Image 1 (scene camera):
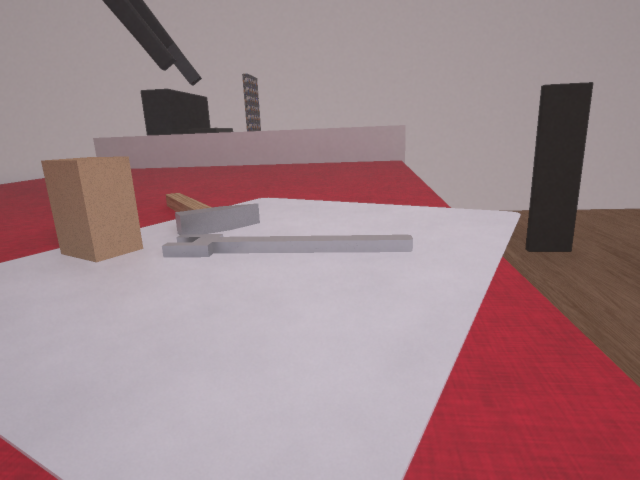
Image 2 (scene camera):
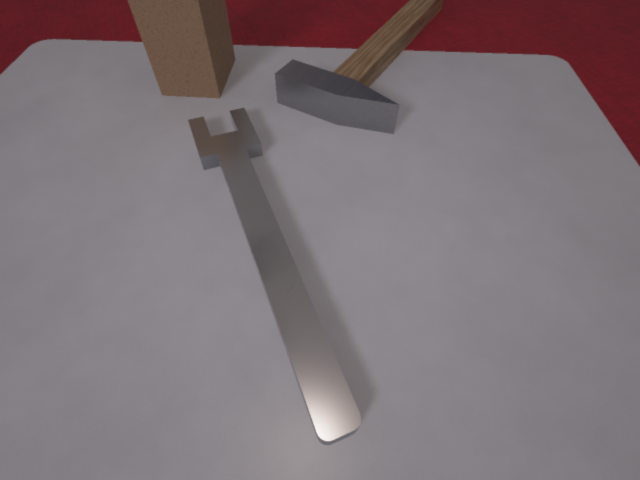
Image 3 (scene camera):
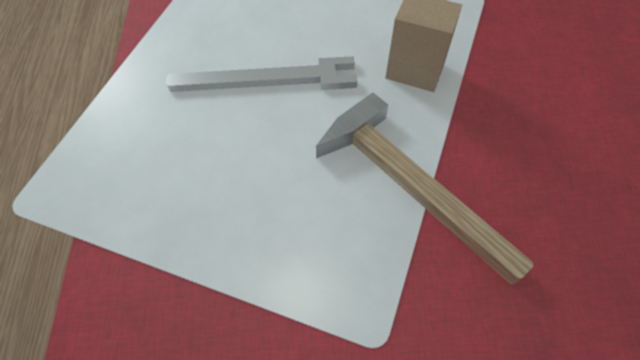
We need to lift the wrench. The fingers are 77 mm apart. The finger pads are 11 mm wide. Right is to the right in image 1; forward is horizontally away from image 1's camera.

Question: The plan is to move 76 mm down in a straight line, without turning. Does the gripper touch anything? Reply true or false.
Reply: false
